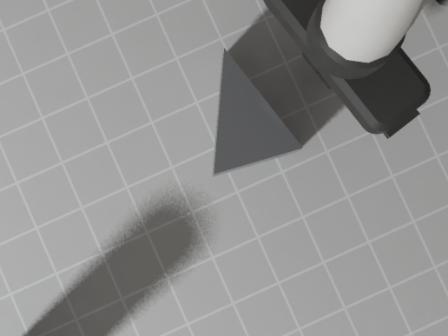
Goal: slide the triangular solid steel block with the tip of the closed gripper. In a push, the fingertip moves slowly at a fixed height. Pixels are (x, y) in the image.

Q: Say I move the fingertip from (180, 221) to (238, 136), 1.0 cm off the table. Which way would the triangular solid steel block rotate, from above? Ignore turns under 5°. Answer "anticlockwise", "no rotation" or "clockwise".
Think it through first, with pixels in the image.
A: In the image, it goes mostly up.
The center of mass is at (245, 125).
The push's line passes through the center of mass.
Pushing up, through the center of mass, slides it with almost no turn.
Answer: no rotation
